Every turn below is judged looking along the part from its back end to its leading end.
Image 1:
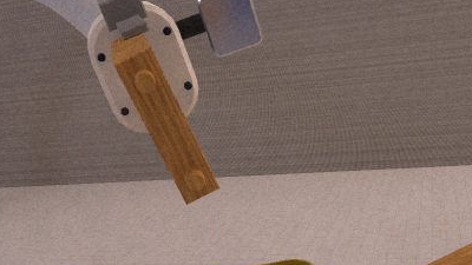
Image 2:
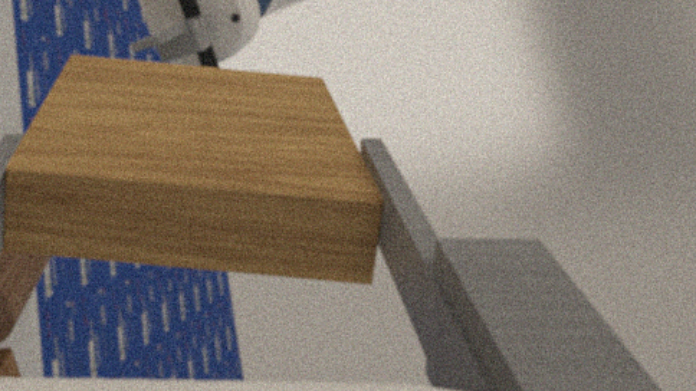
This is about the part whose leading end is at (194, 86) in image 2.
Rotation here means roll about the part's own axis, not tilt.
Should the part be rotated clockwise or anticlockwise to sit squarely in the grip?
anticlockwise
